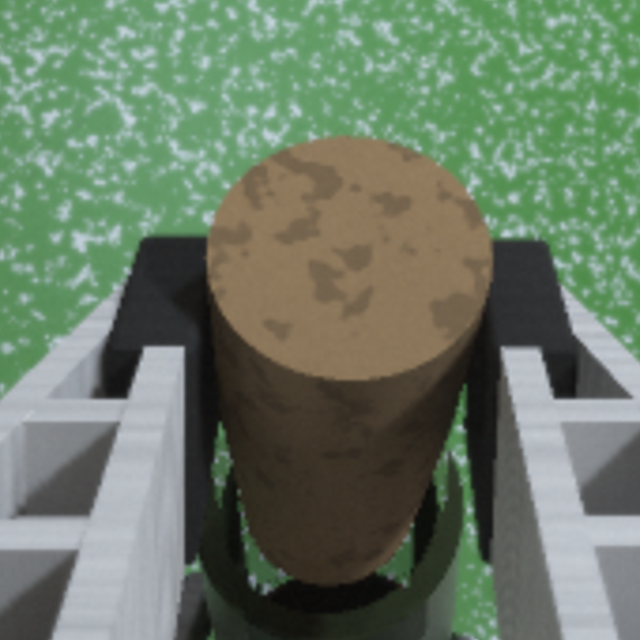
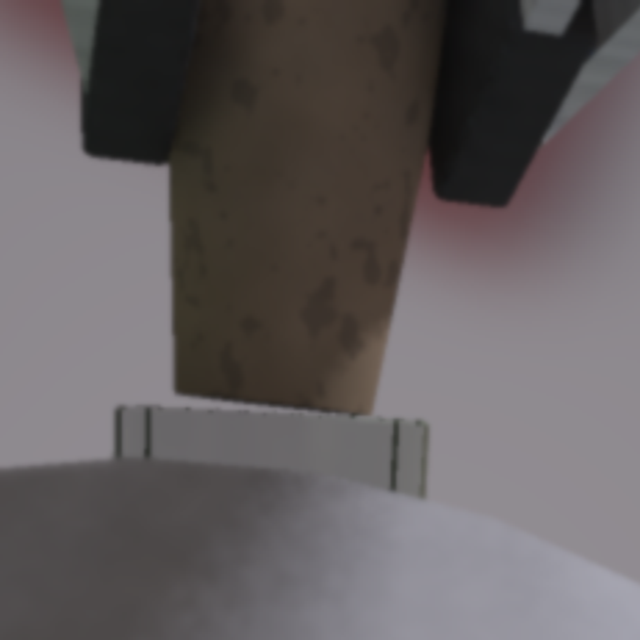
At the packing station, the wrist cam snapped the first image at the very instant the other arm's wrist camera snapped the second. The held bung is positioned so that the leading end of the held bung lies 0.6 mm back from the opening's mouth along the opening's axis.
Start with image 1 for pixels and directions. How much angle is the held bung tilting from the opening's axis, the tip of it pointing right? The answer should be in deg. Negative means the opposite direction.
-3
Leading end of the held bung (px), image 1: (329, 498)
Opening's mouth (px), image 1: (329, 503)
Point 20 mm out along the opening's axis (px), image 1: (324, 397)
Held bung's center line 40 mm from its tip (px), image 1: (349, 261)
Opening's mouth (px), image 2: (273, 413)
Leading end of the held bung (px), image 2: (273, 405)
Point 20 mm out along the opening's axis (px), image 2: (281, 151)
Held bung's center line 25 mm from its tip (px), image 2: (303, 76)
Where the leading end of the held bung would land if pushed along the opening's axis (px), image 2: (273, 413)
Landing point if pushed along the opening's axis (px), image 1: (329, 502)
